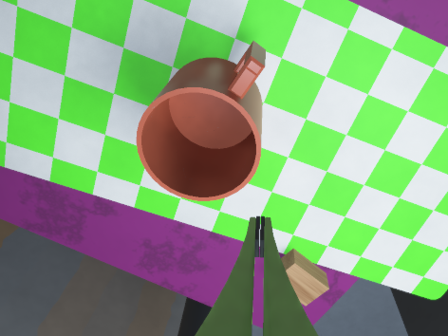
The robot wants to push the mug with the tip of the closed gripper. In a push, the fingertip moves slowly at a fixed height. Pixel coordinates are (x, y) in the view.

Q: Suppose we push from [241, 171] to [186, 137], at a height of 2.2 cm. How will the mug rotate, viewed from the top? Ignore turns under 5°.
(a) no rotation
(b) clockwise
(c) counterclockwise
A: b
